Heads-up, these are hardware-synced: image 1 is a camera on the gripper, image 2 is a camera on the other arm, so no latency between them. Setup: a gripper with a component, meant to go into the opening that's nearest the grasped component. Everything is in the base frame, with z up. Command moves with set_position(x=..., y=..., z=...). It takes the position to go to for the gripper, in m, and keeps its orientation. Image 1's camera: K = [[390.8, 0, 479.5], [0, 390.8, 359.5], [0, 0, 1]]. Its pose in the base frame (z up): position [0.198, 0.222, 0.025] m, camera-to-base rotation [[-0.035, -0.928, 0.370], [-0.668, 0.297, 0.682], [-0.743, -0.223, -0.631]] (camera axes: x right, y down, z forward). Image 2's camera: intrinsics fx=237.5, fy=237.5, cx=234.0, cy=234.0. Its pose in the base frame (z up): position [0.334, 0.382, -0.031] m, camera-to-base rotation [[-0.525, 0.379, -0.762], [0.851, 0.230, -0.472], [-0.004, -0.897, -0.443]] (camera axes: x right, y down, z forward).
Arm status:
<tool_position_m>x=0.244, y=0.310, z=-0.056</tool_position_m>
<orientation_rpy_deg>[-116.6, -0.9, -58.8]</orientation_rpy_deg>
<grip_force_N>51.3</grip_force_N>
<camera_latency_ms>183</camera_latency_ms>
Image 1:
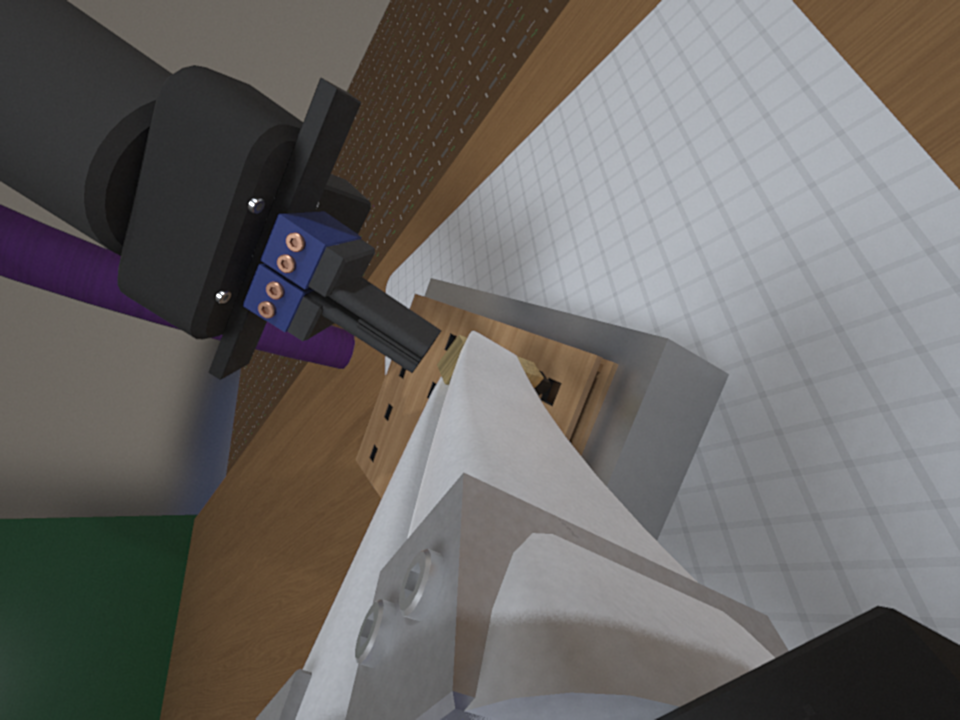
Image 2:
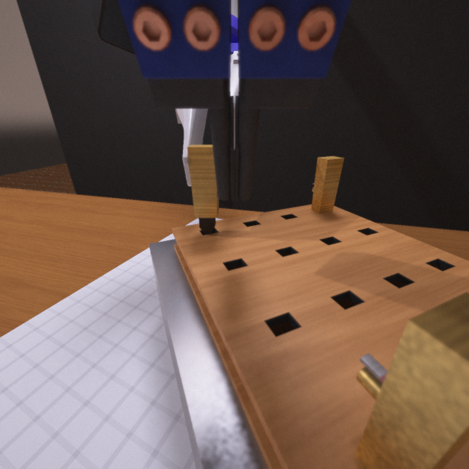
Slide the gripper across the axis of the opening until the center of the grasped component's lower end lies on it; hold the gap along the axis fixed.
set_position(x=0.242, y=0.309, z=-0.056)

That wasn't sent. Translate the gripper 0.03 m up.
set_position(x=0.244, y=0.310, z=-0.026)
